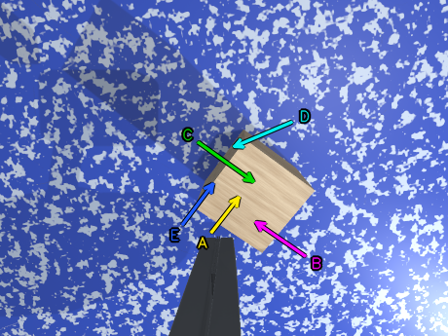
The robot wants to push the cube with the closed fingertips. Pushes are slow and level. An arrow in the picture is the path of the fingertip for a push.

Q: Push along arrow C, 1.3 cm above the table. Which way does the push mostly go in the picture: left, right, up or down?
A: right

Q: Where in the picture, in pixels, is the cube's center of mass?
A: [252, 185]

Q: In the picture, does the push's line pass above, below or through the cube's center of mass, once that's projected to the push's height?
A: Through it

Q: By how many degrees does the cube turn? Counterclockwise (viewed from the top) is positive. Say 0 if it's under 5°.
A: 0
